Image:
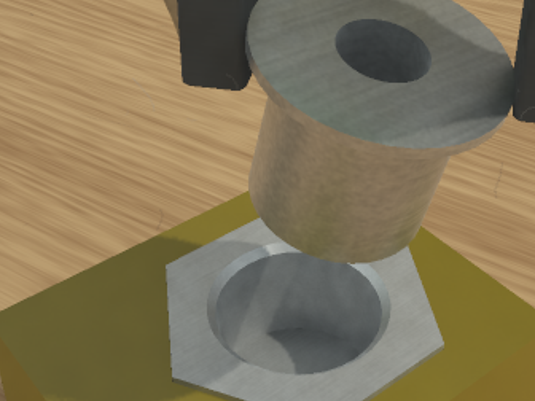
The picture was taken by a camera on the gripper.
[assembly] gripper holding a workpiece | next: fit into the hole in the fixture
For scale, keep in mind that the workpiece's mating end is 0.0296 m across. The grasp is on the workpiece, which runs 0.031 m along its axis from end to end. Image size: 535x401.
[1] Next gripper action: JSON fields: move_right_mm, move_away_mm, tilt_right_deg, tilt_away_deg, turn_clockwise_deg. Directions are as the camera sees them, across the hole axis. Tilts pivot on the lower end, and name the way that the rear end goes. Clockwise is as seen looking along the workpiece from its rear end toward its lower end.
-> {"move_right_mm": -6.1, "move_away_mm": -0.4, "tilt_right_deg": -11, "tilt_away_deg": 8, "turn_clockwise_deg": 0}
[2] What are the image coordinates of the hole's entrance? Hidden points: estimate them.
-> [298, 302]
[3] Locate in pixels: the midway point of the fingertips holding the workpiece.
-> [381, 83]
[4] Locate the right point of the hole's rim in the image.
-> [382, 304]
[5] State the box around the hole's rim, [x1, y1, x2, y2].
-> [215, 246, 381, 368]
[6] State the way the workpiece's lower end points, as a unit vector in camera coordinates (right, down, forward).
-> [-0.20, 0.74, 0.64]
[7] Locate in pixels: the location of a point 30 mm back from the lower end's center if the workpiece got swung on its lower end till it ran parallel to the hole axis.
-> [342, 34]
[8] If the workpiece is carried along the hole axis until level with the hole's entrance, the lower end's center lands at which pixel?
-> [332, 301]
